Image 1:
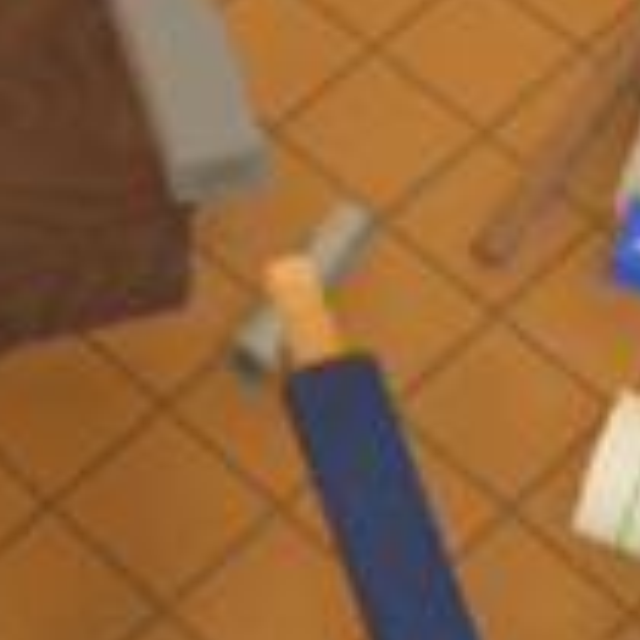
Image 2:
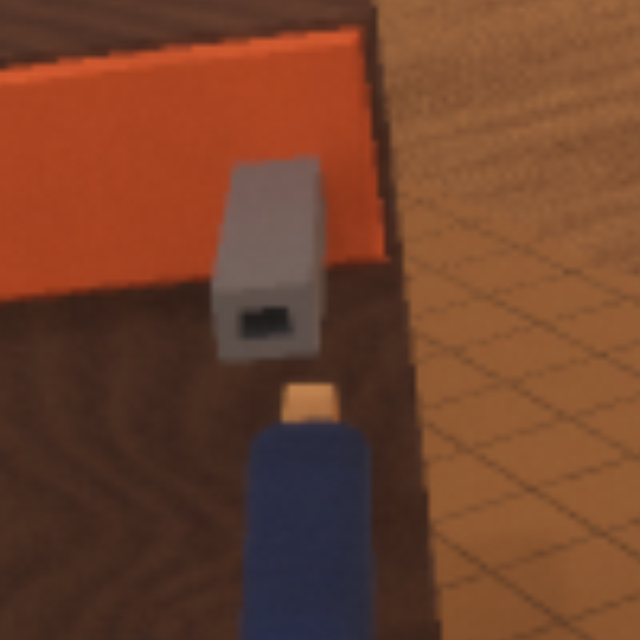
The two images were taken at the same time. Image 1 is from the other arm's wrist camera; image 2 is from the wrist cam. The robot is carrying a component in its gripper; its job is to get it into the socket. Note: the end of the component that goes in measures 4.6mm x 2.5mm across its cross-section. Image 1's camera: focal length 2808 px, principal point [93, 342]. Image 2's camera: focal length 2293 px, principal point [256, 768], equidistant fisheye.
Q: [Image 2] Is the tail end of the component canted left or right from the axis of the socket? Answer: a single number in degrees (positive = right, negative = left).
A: 1
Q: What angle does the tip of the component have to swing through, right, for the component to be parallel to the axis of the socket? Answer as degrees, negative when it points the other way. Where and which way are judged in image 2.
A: 1
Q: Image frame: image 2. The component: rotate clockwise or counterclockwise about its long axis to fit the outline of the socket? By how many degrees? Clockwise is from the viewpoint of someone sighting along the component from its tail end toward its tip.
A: Unclear from this view: somewhere between 2 degrees clockwise and 28 degrees counterclockwise. A closer look or another angle would help.
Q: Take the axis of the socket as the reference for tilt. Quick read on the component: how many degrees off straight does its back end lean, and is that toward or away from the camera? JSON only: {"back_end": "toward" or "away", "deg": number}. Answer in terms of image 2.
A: {"back_end": "away", "deg": 3}
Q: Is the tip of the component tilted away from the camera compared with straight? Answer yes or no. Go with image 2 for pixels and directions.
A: no
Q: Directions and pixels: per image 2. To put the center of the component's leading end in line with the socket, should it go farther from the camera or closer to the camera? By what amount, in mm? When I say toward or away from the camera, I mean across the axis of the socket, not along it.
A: closer, 2.4 mm
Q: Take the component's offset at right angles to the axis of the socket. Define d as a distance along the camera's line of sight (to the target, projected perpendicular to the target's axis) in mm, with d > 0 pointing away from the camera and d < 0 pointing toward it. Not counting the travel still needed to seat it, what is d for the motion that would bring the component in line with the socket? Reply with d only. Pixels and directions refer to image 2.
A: -2.4
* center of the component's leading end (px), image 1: [287, 265]
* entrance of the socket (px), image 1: [221, 174]
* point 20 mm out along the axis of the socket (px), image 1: [283, 348]
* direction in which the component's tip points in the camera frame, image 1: [-0.28, -0.85, 0.45]
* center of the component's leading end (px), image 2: [310, 397]
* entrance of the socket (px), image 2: [264, 323]
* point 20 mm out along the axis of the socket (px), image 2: [254, 416]
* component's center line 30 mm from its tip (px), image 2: [308, 583]
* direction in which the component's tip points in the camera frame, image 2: [0.03, -0.57, 0.82]
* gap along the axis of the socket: 9.5 mm
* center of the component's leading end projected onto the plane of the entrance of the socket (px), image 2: [313, 353]
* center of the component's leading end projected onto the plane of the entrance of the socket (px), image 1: [257, 184]
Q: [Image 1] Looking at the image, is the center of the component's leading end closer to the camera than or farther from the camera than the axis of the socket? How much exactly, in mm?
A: farther, 4.0 mm
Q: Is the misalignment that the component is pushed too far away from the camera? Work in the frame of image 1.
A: Yes
